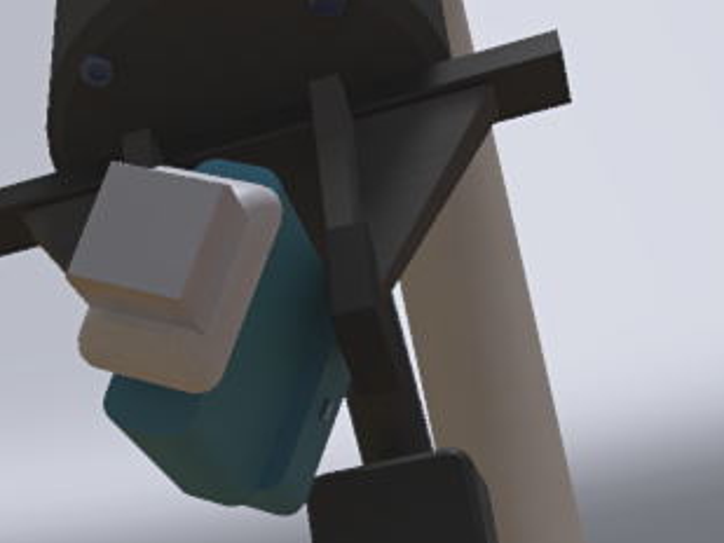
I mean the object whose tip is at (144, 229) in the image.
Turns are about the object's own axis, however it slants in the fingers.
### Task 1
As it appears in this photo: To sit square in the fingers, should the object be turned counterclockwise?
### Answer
Yes
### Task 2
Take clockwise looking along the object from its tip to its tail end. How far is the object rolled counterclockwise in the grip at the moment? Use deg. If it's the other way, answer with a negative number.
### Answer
-28
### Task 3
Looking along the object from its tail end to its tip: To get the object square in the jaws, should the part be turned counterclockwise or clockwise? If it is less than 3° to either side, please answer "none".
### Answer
Clockwise
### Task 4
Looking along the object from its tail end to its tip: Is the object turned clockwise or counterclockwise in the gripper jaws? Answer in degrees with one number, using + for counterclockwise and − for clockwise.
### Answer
28
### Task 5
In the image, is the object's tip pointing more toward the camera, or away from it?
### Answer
Toward
